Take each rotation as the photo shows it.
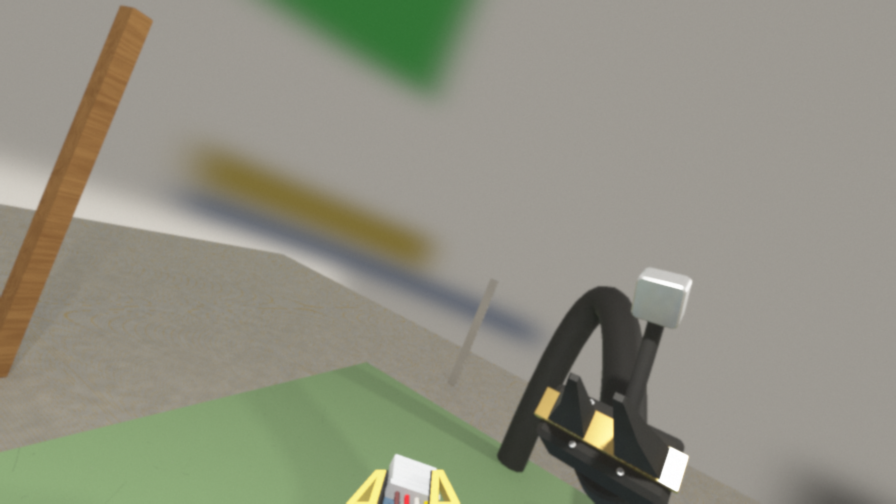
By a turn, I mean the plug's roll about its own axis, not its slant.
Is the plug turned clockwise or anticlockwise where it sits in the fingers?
Clockwise
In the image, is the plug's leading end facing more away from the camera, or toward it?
Away
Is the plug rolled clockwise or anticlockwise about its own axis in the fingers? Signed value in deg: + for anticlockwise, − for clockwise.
-26
